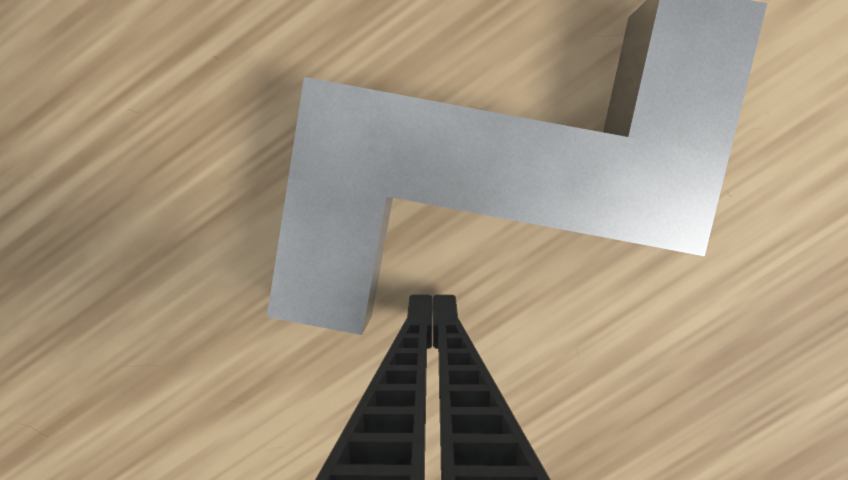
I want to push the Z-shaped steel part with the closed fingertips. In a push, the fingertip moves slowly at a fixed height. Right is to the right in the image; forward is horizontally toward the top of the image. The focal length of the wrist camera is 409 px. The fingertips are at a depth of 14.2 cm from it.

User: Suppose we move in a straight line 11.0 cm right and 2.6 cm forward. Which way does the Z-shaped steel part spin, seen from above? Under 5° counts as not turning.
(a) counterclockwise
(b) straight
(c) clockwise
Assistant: b

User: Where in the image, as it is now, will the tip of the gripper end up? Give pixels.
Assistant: (760, 233)

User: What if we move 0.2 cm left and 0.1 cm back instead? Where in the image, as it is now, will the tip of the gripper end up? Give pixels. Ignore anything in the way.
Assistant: (427, 310)

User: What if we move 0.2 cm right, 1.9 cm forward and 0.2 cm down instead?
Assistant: (437, 251)
